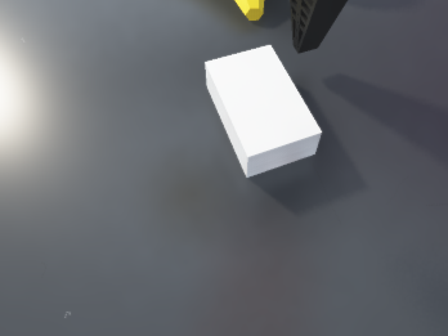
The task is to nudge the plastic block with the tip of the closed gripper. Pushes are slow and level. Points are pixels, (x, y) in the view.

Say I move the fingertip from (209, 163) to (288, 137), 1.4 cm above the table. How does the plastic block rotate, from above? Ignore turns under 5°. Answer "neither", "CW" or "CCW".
CCW
